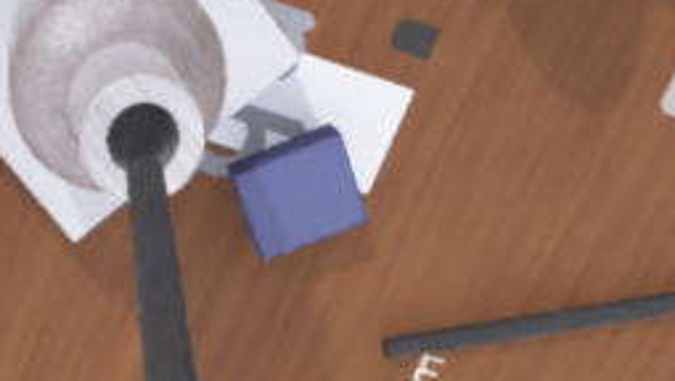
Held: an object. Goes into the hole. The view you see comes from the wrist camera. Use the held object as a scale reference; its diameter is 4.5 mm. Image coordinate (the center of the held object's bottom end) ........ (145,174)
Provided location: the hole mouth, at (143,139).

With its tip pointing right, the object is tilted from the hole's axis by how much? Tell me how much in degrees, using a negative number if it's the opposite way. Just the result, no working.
2
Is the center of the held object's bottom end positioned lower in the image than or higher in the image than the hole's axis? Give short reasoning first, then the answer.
Tip at (145,174), hole at (143,139)
Gap along the axis ≈ 6.0 mm
Pushed straight in, it lands at (140,164)
Its miss has a component of 25.7 px down in the image
Scale that way ≈ 8.29 px/mm
Offset = 25.7 / 8.29 = 3.1 mm
Final answer: Lower
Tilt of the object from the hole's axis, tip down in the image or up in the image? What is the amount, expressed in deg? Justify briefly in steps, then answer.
Tip at (145,174)
30 mm back along its center line: (158,278)
If it were straight, that would be at (171,234)
The difference has a component of 44.3 px down in the image
At about 9.78 px/mm, that's 44.3 / 9.78 = 4.5 mm
Its tail end leans asin(4.5 / 30) = 9° that way, so its tip points up in the image
Final answer: Up, 9 degrees
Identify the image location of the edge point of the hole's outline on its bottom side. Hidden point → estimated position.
(140,175)
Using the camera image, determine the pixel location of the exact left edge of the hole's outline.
(106,138)
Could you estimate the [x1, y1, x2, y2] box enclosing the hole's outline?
[106, 102, 180, 175]
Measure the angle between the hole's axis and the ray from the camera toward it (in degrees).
11 degrees
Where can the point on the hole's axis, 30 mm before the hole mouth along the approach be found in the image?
(167,191)
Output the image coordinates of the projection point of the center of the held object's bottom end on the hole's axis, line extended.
(147,148)
